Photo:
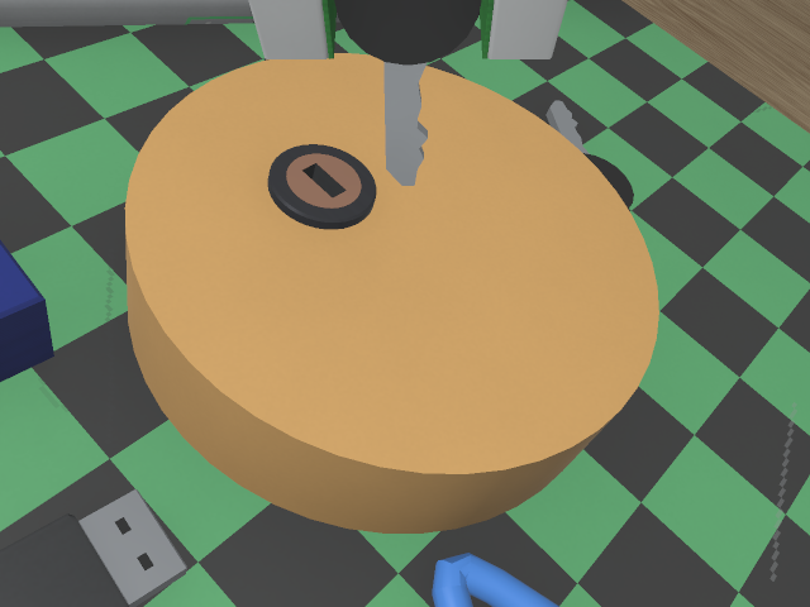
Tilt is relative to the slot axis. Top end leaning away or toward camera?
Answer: away
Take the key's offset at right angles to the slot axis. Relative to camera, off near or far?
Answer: Near
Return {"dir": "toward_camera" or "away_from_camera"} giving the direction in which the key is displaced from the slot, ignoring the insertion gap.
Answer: {"dir": "toward_camera"}
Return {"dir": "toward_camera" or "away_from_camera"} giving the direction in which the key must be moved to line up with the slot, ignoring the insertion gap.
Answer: {"dir": "away_from_camera"}
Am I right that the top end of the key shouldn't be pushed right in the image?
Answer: No
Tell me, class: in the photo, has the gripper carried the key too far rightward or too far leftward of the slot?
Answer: It has carried it too far rightward.
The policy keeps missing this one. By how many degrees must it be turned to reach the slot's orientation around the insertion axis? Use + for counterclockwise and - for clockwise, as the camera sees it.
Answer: -41.2°
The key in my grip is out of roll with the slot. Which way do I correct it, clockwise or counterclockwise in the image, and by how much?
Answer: Clockwise, by 41.2°.
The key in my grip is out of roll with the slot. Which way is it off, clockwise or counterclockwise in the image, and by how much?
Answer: Counterclockwise, by 41.2°.
